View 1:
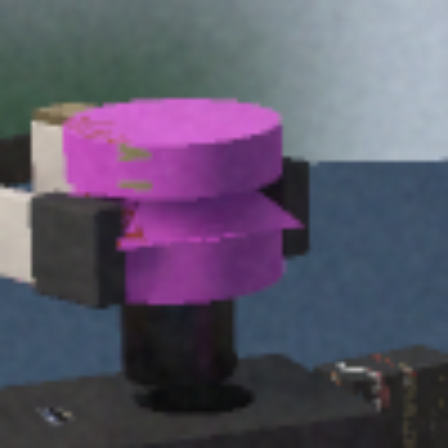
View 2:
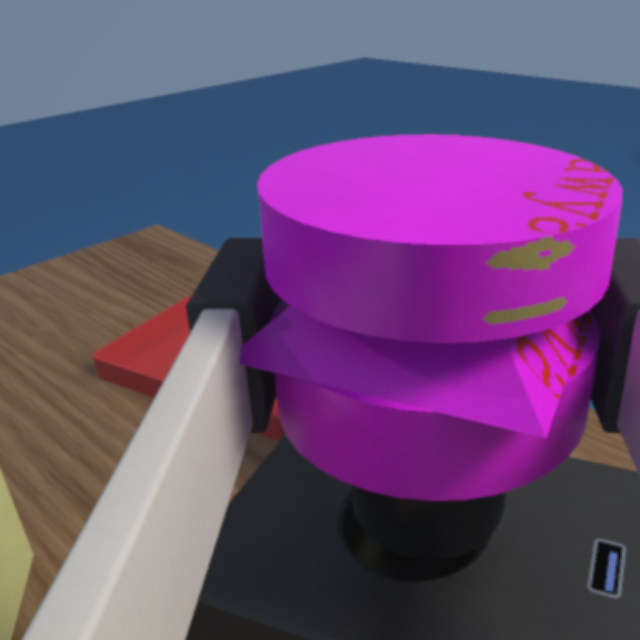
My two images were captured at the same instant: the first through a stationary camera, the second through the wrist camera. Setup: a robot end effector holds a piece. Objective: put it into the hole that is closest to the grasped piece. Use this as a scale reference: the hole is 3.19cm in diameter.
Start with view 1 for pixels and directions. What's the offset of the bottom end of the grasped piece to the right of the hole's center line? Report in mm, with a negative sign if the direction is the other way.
-4
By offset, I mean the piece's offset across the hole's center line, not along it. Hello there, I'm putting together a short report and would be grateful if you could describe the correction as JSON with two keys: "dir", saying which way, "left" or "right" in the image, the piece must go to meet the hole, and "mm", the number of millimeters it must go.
{"dir": "right", "mm": 4}
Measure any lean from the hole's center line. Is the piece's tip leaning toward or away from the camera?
It's leaning away from the camera.
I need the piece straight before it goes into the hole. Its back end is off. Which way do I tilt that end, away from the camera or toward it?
Away from the camera.
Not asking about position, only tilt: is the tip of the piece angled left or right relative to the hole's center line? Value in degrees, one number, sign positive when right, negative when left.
1
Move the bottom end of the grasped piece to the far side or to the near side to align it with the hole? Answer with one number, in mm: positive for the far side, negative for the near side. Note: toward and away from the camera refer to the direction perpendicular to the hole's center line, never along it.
0
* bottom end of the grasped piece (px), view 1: [179, 372]
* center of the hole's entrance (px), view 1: [194, 397]
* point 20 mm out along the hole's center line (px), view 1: [193, 326]
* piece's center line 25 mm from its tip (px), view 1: [176, 284]
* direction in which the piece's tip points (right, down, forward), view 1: [0.03, 0.96, 0.27]
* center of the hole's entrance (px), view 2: [415, 517]
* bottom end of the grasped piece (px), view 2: [428, 502]
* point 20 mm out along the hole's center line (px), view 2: [413, 444]
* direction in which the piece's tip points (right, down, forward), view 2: [-0.01, 0.90, 0.44]
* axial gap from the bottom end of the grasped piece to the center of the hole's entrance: 7 mm
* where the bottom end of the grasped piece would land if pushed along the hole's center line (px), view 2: [428, 526]
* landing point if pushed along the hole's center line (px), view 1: [179, 397]
